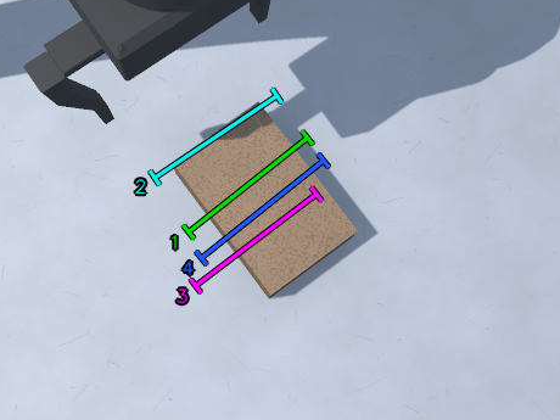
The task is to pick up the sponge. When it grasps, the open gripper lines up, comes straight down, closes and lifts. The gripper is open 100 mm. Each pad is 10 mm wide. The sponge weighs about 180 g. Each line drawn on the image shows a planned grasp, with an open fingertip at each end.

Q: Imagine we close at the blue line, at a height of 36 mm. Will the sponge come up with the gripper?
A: No.
